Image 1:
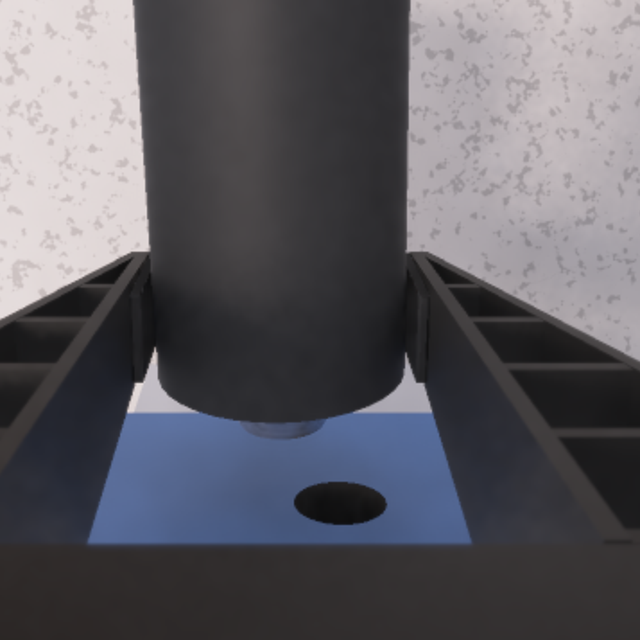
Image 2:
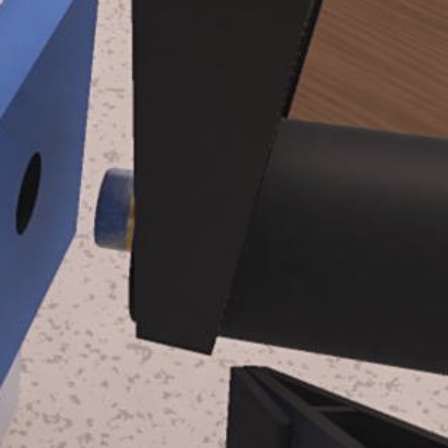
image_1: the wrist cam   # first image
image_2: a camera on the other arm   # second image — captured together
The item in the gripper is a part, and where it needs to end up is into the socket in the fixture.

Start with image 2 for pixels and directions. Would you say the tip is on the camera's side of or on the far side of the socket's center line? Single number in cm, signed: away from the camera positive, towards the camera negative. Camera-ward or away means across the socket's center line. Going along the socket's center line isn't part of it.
1.20
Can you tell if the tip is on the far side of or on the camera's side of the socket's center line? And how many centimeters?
1.20 cm to the far side
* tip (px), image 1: [282, 419]
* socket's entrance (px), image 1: [340, 502]
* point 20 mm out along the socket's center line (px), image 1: [342, 393]
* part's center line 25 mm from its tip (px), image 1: [279, 285]
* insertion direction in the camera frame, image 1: [0.00, 0.96, 0.27]
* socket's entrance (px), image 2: [28, 193]
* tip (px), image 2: [103, 207]
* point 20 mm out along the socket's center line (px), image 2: [131, 216]
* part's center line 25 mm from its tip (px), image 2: [230, 226]
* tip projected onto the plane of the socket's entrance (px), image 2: [42, 194]
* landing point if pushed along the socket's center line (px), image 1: [282, 485]
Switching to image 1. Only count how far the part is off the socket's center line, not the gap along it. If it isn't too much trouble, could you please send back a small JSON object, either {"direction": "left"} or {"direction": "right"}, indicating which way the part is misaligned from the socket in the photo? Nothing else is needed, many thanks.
{"direction": "left"}
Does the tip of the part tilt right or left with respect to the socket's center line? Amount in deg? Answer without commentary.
1° right
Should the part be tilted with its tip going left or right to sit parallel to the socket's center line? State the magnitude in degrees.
1° left
